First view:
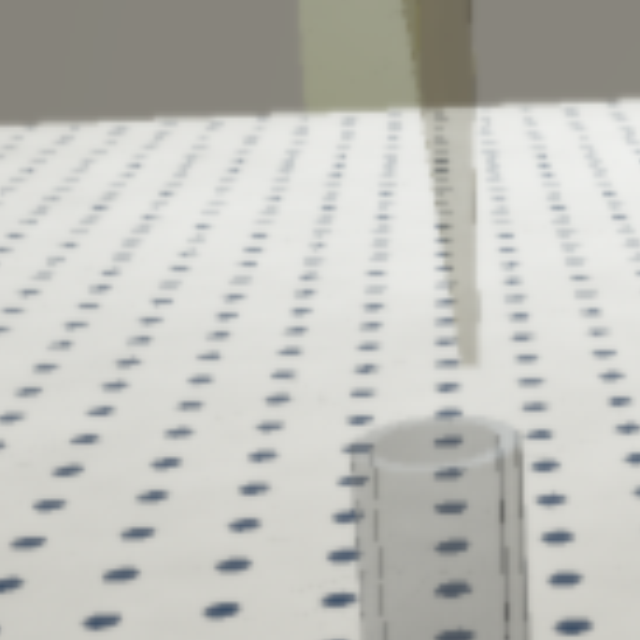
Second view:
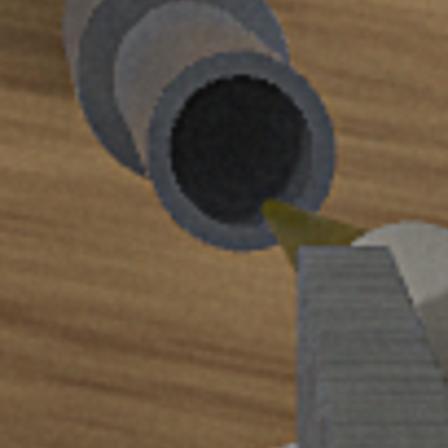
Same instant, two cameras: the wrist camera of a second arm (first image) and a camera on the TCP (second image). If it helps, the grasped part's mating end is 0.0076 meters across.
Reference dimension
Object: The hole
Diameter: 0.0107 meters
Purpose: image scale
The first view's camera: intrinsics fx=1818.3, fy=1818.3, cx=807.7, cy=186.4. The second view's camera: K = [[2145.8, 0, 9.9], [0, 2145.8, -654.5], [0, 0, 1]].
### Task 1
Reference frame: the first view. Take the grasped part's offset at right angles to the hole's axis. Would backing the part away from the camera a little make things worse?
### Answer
Yes
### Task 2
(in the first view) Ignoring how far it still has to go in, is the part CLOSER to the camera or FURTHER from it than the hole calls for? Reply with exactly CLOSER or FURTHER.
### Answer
FURTHER
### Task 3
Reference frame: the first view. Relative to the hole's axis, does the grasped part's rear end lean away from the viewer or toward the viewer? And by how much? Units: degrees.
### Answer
2° away
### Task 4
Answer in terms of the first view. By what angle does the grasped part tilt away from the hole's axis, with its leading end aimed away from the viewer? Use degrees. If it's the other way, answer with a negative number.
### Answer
-2
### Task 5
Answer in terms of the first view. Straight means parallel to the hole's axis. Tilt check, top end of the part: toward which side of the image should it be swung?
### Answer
Right
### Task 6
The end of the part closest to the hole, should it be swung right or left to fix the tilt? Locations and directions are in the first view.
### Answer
It should be swung left.
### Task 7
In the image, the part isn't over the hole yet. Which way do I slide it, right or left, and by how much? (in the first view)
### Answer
Left, 3.1 mm
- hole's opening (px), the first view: (436, 442)
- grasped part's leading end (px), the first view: (470, 365)
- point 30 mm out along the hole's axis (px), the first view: (417, 91)
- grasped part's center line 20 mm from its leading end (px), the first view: (449, 133)
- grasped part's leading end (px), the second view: (272, 209)
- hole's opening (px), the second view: (241, 150)
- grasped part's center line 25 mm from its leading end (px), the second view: (336, 264)
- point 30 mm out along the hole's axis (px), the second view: (292, 220)
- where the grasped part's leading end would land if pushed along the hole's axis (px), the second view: (262, 196)
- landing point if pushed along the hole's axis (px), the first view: (473, 433)
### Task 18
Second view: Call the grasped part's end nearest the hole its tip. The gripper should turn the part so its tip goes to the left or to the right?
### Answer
So the tip goes to the right.
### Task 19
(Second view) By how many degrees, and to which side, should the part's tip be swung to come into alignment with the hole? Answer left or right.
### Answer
2 degrees, right
